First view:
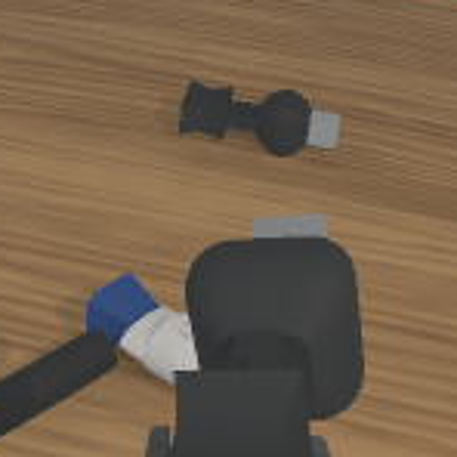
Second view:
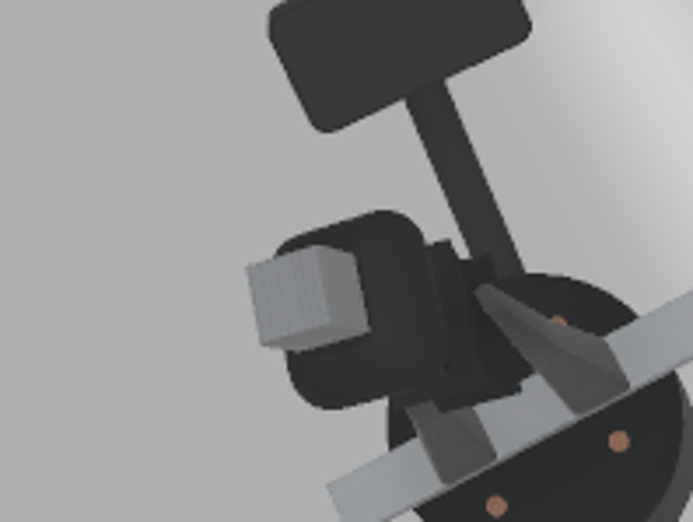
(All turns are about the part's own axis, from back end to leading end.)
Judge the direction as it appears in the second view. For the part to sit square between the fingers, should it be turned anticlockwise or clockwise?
anticlockwise

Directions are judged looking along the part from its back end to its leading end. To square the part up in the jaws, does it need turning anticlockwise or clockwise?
clockwise

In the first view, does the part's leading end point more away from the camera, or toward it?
away

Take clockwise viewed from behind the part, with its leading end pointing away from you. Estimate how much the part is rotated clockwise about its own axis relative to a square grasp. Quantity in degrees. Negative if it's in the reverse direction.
-15
